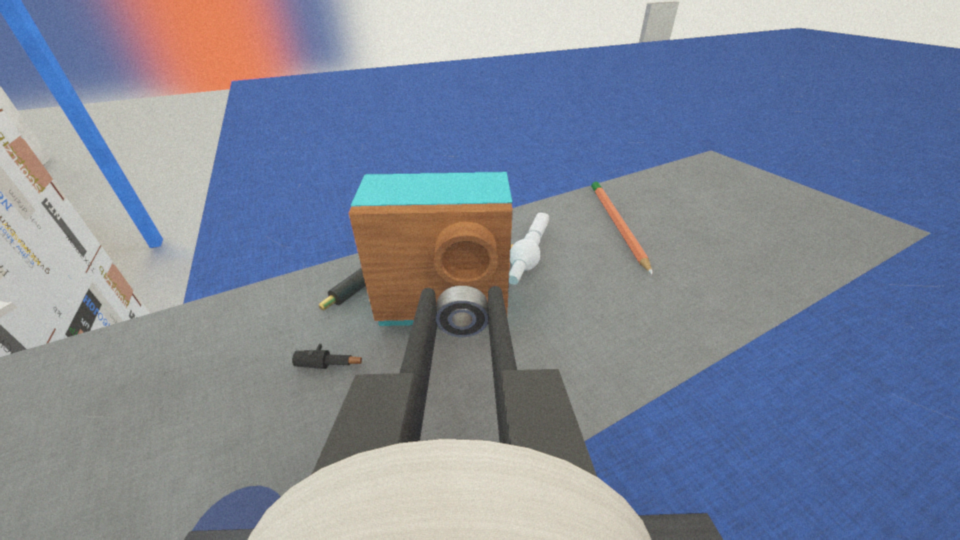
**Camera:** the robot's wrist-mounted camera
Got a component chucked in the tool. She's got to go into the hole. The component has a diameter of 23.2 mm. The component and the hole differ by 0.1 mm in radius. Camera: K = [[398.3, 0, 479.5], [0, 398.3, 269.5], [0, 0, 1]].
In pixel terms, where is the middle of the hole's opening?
(466, 262)
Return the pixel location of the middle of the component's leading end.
(462, 305)
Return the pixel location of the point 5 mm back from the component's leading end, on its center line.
(462, 313)
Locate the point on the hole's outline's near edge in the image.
(466, 242)
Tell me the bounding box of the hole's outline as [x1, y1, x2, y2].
[442, 242, 489, 280]
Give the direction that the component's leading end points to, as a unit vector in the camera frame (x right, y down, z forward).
[-0.03, -0.62, 0.79]
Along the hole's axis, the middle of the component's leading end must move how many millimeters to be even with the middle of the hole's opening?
26.1 mm
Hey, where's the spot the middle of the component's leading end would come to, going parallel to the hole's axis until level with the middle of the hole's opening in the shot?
(462, 269)
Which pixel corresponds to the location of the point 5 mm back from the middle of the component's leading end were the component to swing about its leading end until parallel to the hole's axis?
(462, 313)
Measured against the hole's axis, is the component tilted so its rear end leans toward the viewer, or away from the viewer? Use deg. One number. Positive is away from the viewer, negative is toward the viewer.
0
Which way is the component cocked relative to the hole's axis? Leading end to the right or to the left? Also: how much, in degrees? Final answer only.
0°
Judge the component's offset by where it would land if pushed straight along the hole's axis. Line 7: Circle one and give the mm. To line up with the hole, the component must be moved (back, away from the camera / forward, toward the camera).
Forward, toward the camera, 4.7 mm
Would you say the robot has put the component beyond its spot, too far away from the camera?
Yes
